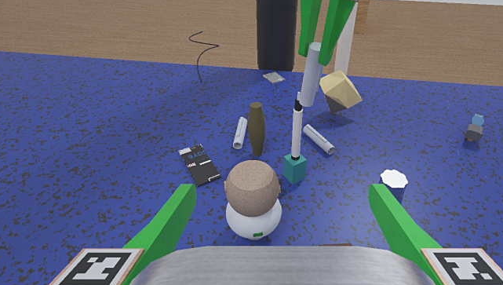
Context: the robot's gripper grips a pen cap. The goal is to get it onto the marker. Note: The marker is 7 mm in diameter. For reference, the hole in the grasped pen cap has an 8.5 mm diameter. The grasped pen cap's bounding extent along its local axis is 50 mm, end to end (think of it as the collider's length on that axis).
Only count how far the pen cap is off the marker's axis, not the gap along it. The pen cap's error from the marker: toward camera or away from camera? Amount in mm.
Toward camera, 29 mm.
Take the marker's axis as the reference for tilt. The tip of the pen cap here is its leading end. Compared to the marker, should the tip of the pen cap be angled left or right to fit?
Right.
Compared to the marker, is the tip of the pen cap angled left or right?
Left.
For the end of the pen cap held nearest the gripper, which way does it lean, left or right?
right
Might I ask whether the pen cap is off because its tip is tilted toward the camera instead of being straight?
No
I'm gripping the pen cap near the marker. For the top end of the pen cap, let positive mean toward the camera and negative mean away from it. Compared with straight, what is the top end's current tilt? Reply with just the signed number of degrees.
9
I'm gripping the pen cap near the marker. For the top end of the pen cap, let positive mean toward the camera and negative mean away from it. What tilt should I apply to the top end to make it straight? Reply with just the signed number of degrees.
-9
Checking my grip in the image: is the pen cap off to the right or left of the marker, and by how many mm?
Right, 6 mm
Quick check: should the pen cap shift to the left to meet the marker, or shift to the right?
It should shift to the left.
